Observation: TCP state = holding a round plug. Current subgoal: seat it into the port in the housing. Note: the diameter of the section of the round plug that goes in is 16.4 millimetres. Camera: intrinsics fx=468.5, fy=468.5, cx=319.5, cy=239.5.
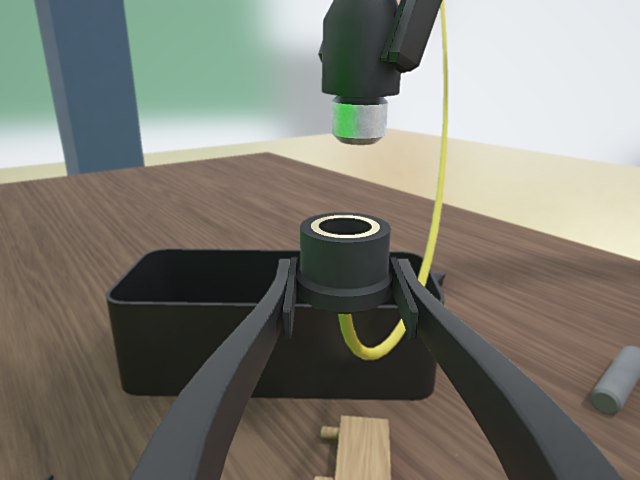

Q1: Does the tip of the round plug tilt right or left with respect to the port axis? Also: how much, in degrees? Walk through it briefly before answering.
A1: Tip at (357, 141)
30 mm back along its center line: (363, 31)
If it were straight, that would be at (361, 31)
The difference has a component of 2.1 px right
At about 3.65 px/mm, that's 2.1 / 3.65 = 0.6 mm
Its tail end leans asin(0.6 / 30) = 1° that way, so its tip points left
So: 1 degree left
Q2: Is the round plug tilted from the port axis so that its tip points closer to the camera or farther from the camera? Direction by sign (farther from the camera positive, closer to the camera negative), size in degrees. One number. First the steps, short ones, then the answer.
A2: If it were straight, the round plug would be seen about 81° from end-on
It's seen about 78° from end-on
Its tail end leans 81 - 78 = 3° closer to the camera, so its tip points farther from the camera
So: 3
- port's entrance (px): (345, 226)
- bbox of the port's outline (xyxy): [318, 217, 372, 235]
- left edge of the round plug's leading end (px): (338, 140)
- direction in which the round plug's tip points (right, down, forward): [-0.02, 0.92, 0.40]
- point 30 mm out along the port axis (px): (347, 130)
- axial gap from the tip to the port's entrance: 26.8 mm
